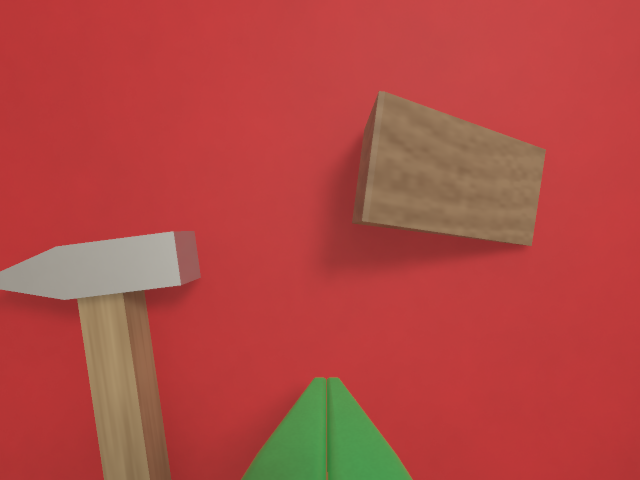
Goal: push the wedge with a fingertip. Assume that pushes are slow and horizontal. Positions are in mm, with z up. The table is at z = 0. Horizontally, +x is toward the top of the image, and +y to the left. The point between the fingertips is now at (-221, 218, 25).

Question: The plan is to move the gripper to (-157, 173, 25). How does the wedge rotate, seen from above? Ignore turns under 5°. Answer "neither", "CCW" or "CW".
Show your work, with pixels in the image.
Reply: The push goes from (326, 387) to (449, 216).
In the image, it goes mostly up.
The center of mass is at (430, 179). Projected to the push's height, it's at (439, 175).
The push's line passes right of the center of mass.
Pushing up, right of the center of mass, turns it counterclockwise.
Answer: CCW
